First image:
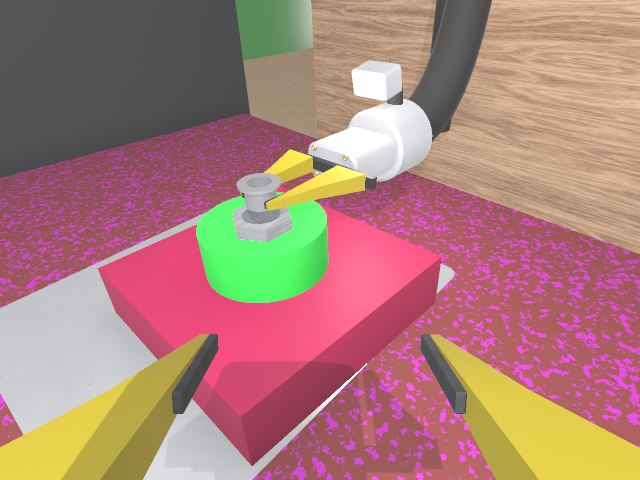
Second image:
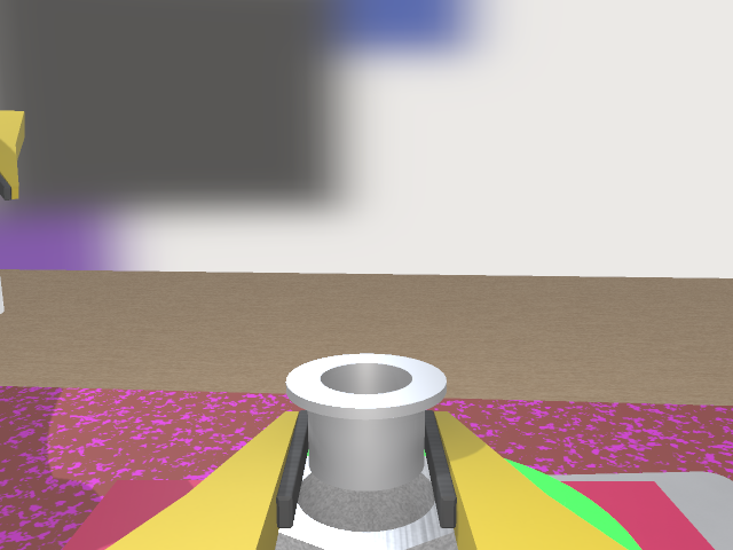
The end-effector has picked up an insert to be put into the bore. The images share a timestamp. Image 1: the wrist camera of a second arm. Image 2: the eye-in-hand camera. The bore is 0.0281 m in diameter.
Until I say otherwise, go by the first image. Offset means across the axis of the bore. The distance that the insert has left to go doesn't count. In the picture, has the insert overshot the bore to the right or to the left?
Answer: It has overshot to the right.
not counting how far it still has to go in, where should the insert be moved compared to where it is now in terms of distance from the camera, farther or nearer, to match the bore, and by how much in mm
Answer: nearer, 1.1 mm
